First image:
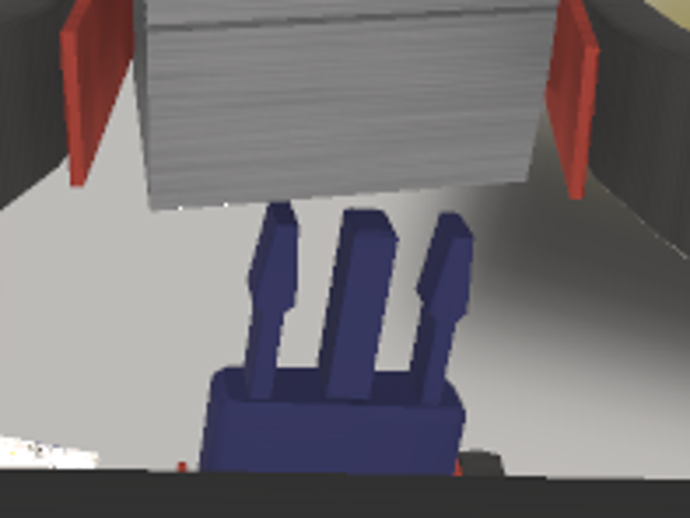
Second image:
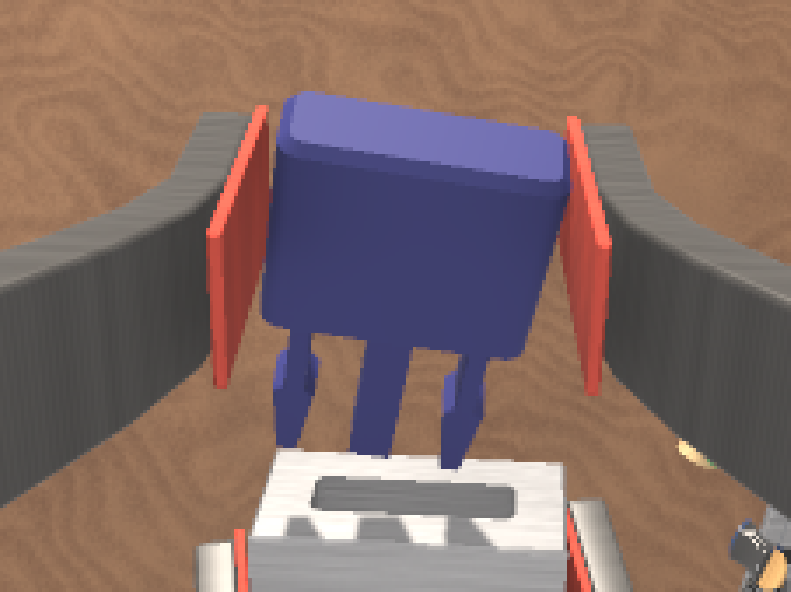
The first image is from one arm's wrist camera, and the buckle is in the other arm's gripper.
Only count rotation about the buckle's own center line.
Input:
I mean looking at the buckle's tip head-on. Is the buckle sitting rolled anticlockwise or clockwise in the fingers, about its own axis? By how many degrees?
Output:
Anticlockwise, 2°
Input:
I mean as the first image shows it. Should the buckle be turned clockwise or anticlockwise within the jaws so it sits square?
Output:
Clockwise
